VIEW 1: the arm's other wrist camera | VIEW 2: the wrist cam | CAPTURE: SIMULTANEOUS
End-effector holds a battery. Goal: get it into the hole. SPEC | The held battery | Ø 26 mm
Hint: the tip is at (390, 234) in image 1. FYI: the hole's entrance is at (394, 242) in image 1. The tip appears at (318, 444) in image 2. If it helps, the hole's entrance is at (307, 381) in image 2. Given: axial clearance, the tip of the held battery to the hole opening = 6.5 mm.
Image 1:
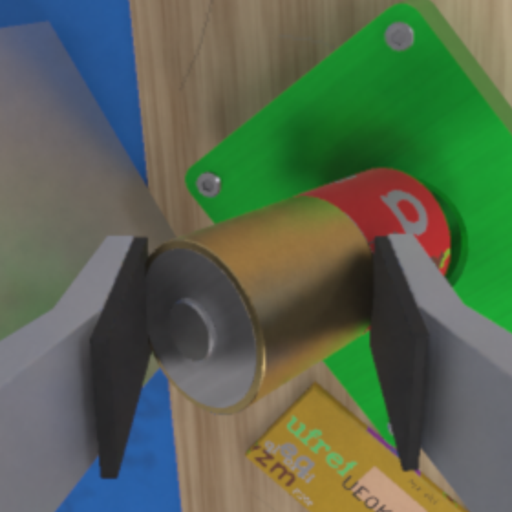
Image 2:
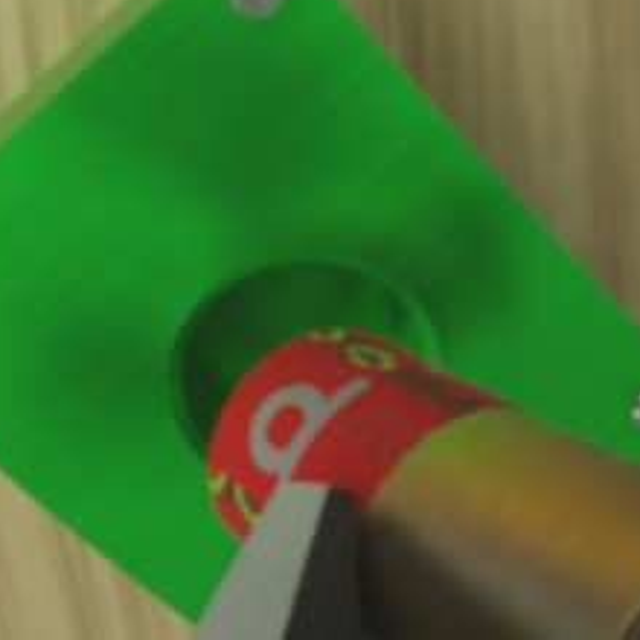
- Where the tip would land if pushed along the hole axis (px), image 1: (395, 222)
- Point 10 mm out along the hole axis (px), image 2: (322, 422)
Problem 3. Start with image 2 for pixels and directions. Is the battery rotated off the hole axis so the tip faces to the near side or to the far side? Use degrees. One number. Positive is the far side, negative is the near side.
-7
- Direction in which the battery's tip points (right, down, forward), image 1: [0.63, -0.20, 0.75]
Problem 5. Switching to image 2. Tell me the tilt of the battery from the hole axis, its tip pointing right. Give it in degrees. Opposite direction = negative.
-23
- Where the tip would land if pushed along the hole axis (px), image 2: (309, 416)
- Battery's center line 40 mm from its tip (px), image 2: (606, 620)
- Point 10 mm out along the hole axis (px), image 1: (386, 262)
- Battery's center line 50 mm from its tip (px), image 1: (195, 328)
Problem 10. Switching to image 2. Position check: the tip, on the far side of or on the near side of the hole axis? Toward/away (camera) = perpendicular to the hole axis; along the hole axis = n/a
Far side
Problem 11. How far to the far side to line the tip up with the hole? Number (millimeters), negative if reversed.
-4.2
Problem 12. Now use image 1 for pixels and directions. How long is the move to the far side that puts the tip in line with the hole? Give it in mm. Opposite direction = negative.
+4.2
